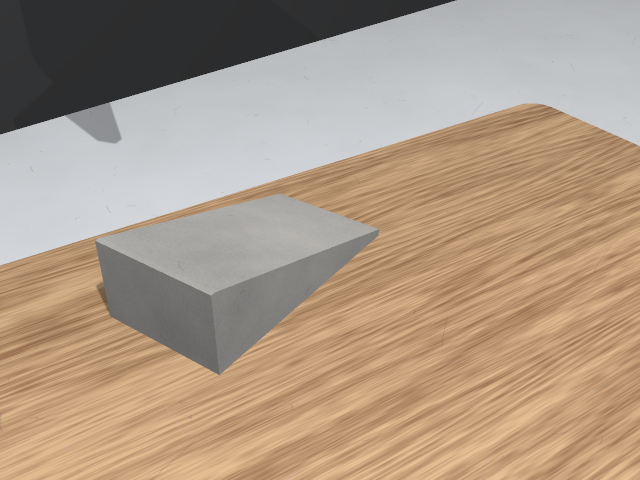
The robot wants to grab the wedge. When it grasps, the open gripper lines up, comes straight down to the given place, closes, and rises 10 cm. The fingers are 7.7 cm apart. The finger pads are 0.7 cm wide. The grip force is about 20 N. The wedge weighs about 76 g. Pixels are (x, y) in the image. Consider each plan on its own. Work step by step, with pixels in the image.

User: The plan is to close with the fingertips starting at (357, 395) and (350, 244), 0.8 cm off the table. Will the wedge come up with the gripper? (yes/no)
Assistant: Way in: a finger hits the wedge at (342, 240).
Answer: no

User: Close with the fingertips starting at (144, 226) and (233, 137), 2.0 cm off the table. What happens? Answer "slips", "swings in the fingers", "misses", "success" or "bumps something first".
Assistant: Way in: clear.
Between the pads: nothing. They close 0.5 cm to the side of it.
Answer: misses
